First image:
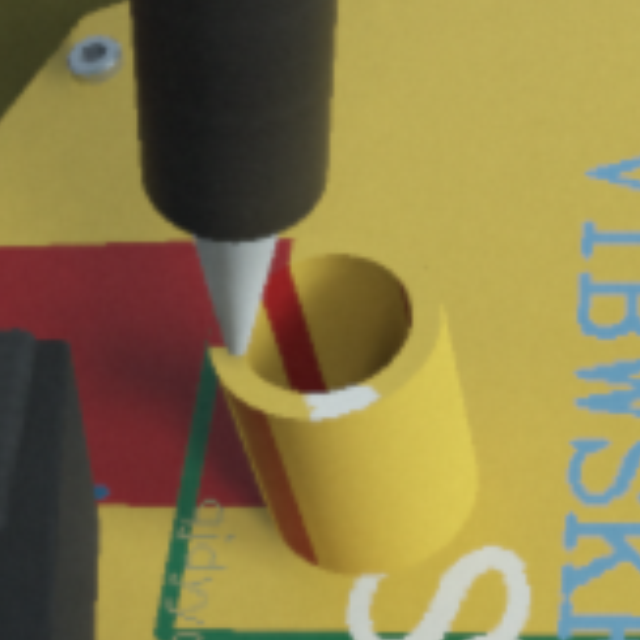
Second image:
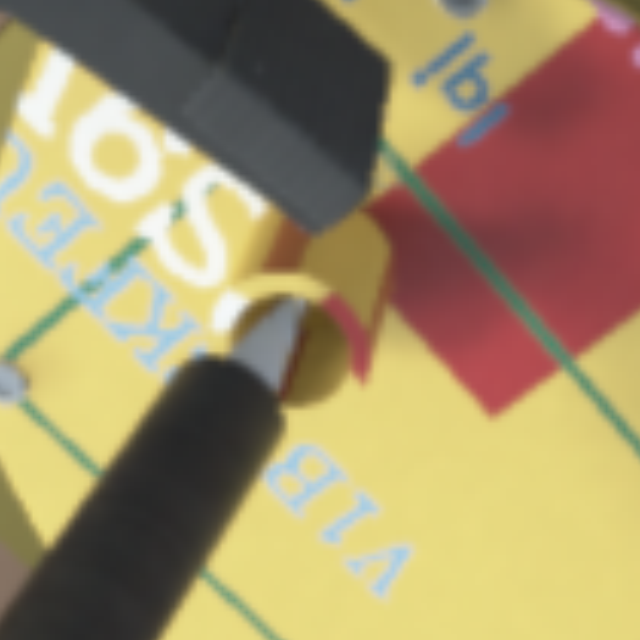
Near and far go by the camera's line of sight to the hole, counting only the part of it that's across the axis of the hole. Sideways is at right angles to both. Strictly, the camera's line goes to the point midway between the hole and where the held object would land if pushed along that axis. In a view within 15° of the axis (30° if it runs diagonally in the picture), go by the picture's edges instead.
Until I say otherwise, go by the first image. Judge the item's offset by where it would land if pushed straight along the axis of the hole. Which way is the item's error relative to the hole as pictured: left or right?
Left
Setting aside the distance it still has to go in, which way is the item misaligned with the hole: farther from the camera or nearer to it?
Nearer
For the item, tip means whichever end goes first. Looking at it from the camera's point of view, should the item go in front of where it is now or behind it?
behind
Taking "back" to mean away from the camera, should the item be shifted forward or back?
back
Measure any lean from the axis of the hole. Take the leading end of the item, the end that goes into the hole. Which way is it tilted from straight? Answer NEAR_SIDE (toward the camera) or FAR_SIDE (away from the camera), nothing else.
FAR_SIDE
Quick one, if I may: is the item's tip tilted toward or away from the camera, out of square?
Away
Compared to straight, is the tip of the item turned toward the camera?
No
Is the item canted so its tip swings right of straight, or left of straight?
Left
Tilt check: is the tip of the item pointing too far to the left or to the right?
left
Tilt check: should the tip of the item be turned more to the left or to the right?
right
